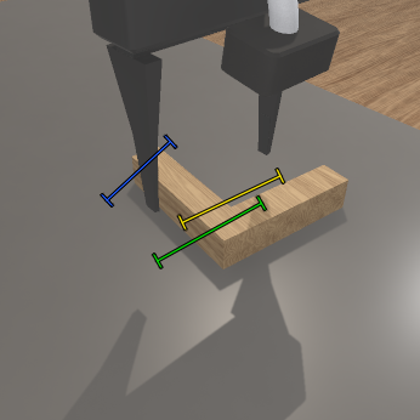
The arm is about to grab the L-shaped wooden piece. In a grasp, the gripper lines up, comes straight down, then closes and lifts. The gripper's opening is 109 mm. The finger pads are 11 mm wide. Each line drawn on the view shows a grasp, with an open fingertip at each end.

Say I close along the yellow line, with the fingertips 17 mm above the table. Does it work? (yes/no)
yes
